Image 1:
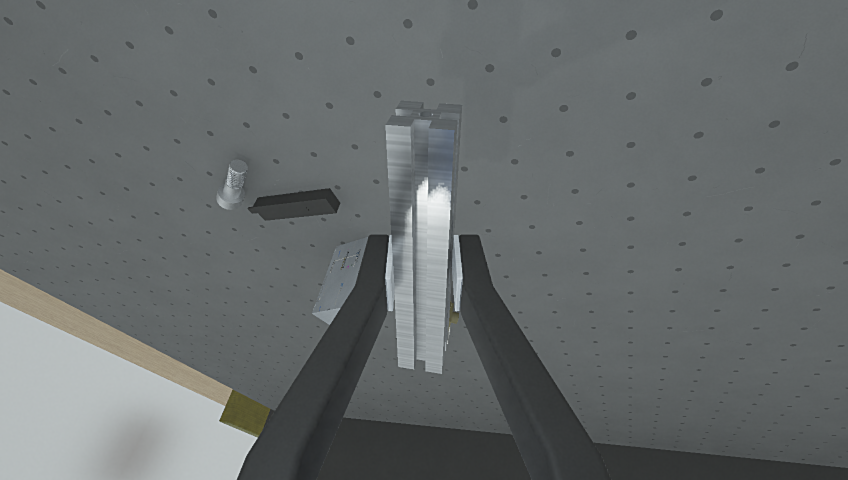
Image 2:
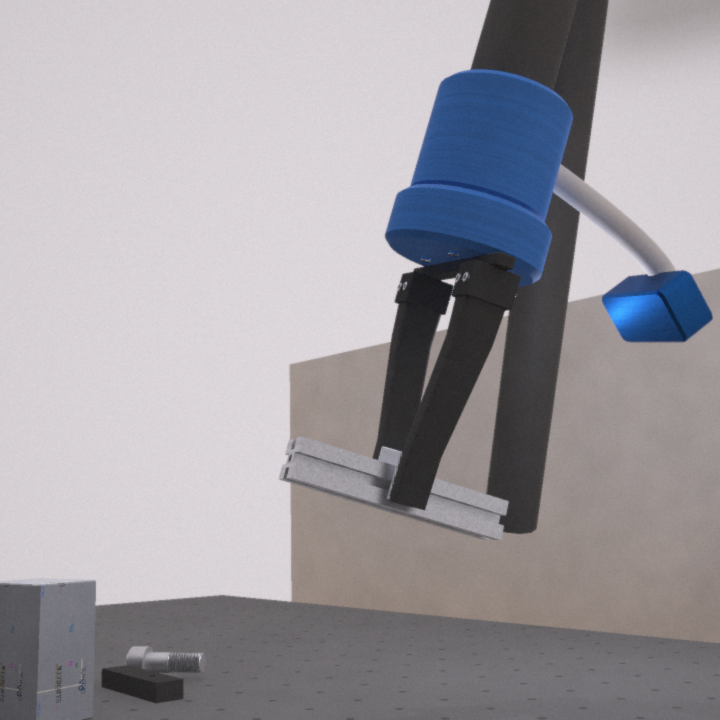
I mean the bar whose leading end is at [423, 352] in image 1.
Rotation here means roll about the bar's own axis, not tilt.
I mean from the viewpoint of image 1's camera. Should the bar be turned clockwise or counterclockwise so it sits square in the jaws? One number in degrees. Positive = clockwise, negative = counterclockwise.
-10

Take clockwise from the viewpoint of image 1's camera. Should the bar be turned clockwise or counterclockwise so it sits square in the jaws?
Counterclockwise
